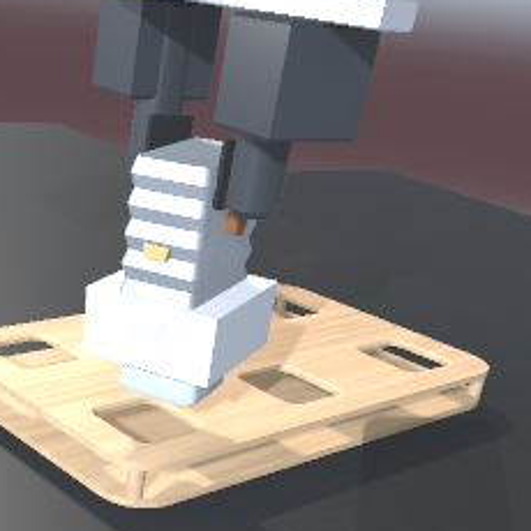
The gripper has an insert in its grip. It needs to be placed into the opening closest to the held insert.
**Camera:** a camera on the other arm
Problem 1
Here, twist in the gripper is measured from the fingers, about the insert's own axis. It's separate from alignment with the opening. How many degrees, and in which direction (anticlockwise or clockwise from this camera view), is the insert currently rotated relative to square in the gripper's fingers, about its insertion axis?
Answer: 30°, anticlockwise
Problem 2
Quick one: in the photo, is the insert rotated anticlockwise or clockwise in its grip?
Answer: It's rotated anticlockwise in its grip.
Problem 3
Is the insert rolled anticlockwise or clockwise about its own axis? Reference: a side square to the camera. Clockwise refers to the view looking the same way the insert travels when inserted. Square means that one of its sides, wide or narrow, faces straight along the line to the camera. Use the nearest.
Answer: clockwise
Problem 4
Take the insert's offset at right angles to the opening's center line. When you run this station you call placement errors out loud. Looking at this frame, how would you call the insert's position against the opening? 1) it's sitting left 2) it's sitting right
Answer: 2
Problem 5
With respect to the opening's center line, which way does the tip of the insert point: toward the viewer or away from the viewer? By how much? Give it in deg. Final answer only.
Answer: away, 1°
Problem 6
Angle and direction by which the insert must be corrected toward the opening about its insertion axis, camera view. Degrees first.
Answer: 21° clockwise
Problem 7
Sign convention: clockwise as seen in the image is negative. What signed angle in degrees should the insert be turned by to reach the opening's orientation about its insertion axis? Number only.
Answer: -21
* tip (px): (171, 384)
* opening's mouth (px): (148, 418)
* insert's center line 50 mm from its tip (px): (193, 215)
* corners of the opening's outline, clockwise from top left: (89, 409), (151, 395), (208, 427), (144, 444)
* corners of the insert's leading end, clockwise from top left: (117, 386), (154, 362), (224, 382), (189, 408)
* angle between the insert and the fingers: 2°
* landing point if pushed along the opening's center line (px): (165, 417)
